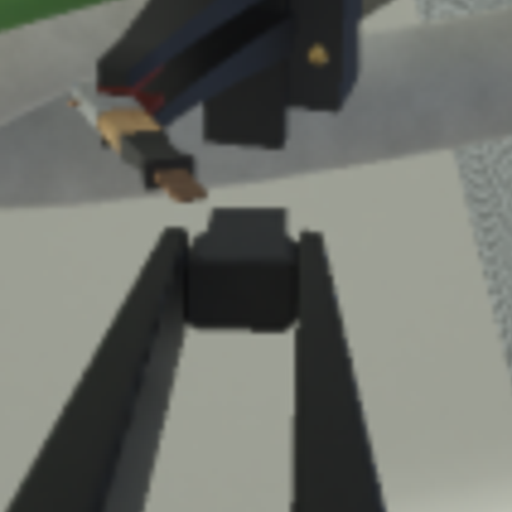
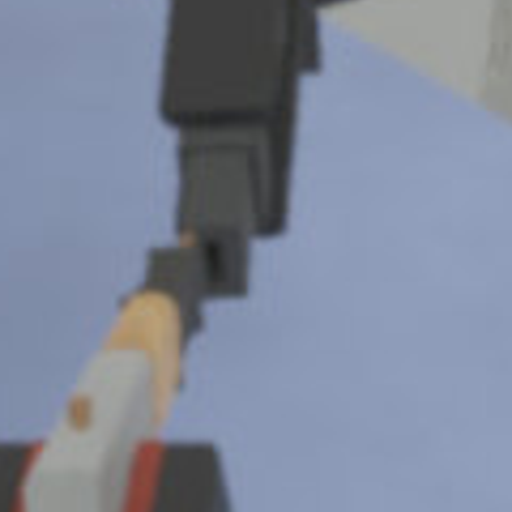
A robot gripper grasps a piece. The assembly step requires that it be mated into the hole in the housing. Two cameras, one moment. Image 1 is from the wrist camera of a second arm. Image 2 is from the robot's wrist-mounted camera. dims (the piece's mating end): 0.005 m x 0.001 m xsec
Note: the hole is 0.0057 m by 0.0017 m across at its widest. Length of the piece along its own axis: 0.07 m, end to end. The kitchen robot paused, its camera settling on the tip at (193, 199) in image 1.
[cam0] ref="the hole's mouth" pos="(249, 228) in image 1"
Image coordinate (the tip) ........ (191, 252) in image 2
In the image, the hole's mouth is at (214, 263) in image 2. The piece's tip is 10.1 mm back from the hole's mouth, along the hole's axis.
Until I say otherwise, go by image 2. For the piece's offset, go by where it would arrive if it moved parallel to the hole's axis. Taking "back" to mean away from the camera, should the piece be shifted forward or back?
back
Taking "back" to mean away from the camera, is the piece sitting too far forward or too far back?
too far forward
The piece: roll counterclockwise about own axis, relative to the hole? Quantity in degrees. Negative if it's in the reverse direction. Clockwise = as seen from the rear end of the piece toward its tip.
-1.0
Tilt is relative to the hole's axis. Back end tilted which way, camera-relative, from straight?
Toward the camera.
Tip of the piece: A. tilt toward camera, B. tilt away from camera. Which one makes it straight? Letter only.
A
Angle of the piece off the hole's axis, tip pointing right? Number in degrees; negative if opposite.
4.3
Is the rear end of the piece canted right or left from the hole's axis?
Left
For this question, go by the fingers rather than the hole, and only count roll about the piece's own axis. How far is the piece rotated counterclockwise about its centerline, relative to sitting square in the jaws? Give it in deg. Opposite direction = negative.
1.1
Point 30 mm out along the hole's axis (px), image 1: (258, 166)
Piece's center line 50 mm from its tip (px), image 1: (117, 116)
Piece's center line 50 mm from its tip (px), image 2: (114, 426)
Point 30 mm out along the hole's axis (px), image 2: (194, 454)
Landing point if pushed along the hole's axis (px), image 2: (198, 196)
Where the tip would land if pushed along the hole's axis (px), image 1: (186, 222)
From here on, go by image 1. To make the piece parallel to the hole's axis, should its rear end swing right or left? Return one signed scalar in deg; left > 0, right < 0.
-21.0
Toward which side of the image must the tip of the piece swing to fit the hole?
Left
